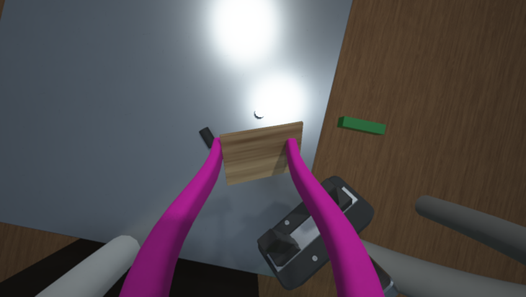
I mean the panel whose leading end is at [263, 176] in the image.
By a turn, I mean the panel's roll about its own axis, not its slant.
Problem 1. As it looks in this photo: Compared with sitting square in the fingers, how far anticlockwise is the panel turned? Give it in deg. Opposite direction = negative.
16

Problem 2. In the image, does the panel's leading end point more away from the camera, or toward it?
away

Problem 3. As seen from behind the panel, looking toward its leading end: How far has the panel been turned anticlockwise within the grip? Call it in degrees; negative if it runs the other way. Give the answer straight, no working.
16

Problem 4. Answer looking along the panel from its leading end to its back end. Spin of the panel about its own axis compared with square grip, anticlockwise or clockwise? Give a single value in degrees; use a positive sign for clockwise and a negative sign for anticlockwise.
16

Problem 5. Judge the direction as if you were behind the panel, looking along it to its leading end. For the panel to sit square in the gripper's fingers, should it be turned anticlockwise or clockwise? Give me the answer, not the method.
clockwise
